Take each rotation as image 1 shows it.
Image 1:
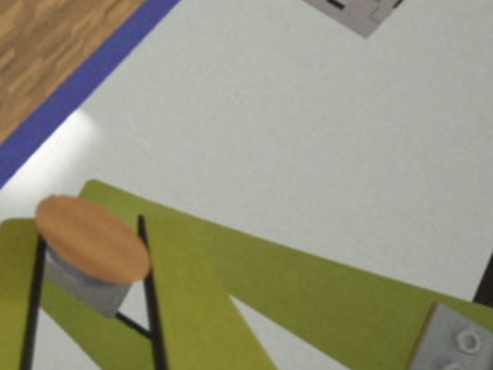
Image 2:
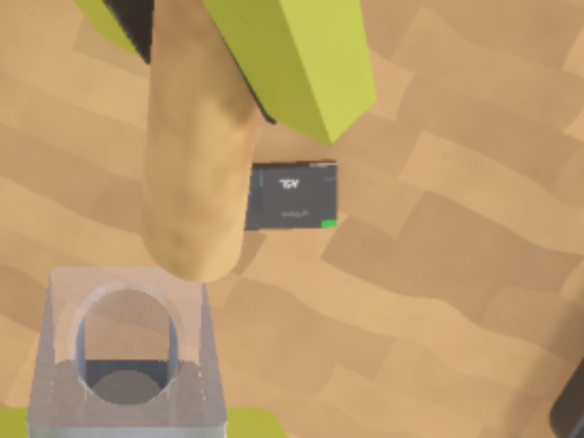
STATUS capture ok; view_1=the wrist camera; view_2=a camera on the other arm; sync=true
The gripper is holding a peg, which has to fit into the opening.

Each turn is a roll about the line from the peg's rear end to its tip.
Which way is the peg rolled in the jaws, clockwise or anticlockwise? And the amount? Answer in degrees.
31.2° clockwise

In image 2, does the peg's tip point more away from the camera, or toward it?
Away

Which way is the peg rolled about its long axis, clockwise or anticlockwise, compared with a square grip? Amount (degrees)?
31.2° clockwise
